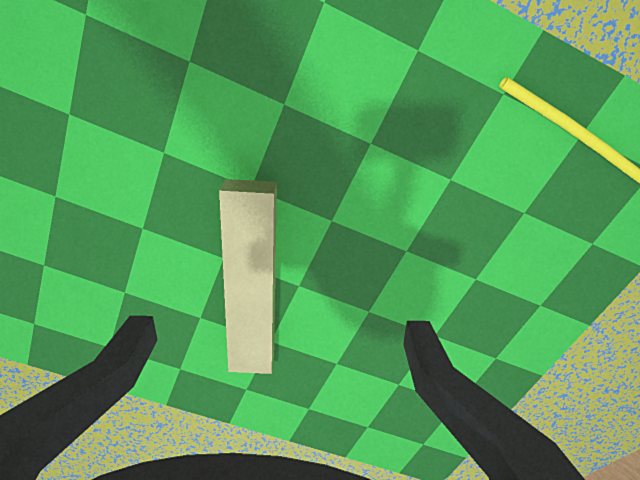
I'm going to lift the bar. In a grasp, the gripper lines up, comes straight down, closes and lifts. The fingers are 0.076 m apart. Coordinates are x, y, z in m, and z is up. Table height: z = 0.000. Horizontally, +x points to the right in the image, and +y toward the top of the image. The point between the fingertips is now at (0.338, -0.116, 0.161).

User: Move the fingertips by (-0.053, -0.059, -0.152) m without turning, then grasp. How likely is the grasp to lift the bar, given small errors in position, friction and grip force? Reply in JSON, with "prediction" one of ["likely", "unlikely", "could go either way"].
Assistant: {"prediction": "likely"}

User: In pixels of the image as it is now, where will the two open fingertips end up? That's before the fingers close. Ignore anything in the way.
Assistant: (169, 252) and (280, 254)

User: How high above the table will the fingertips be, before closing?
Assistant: 0.009 m

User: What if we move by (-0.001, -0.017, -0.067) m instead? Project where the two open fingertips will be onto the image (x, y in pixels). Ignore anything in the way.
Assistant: (210, 264) and (374, 267)

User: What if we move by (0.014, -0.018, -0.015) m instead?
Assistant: (218, 341) and (431, 344)

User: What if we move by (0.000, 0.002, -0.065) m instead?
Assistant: (205, 228) and (379, 232)

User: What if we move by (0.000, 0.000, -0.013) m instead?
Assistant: (169, 302) and (397, 306)

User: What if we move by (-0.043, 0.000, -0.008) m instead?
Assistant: (29, 312) and (267, 317)

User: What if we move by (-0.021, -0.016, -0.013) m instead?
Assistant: (117, 340) and (334, 343)

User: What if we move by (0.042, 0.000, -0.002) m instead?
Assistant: (293, 323) and (537, 328)
